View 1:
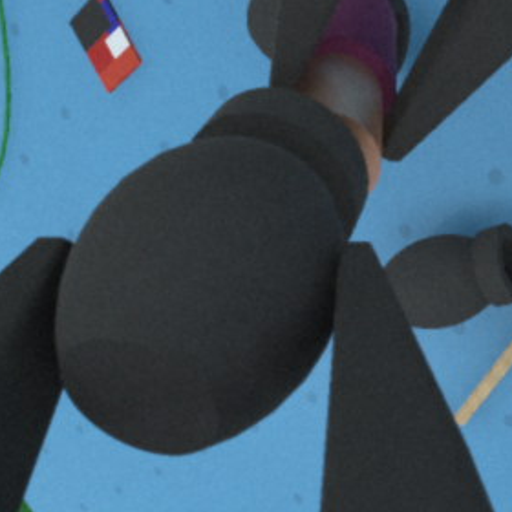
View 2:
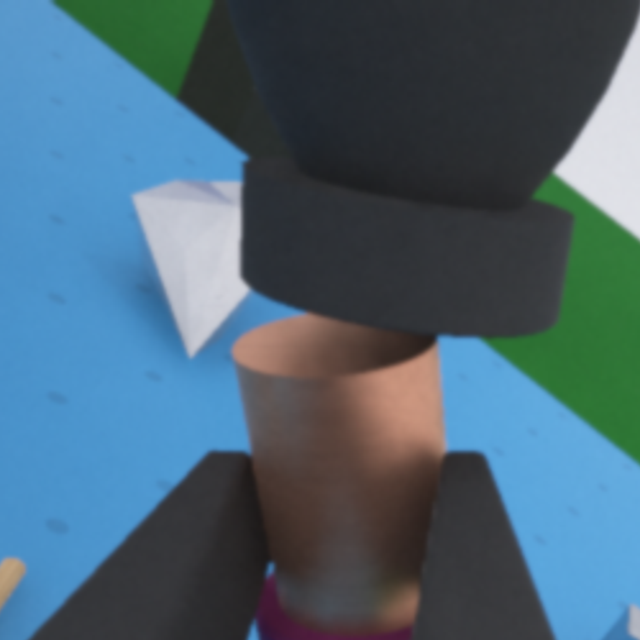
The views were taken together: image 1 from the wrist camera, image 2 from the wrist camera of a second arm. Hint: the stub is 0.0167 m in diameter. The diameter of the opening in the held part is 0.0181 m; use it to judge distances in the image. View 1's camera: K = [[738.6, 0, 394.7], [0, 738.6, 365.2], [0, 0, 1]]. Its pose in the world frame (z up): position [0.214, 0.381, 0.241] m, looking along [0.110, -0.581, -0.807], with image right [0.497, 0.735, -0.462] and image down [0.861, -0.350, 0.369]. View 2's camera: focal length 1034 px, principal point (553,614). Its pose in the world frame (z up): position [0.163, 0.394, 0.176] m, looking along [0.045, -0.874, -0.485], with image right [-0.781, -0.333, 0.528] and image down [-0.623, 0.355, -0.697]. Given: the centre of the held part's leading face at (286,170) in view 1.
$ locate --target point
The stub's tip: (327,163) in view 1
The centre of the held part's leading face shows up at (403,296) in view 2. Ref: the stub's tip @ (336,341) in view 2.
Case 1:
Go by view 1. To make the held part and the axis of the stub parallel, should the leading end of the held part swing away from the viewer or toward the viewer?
Away

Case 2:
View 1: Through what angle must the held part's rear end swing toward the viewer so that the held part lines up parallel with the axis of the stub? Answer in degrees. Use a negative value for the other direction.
4

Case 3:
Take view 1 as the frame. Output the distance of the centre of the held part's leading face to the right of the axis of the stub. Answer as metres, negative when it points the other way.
-0.006

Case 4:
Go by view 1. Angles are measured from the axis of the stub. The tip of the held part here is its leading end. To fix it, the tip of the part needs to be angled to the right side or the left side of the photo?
It needs to be angled to the left side.

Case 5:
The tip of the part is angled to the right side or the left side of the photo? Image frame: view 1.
It is angled to the right side.
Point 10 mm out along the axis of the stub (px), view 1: (322,196)
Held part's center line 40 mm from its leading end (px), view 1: (178,340)
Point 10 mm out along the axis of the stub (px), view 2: (319,214)
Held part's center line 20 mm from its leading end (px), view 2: (428,23)
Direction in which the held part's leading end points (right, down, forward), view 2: [-0.16, 0.88, 0.45]
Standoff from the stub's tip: 0.003 m
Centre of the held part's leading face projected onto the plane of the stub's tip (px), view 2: (406,329)
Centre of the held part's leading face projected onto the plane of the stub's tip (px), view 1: (288,161)
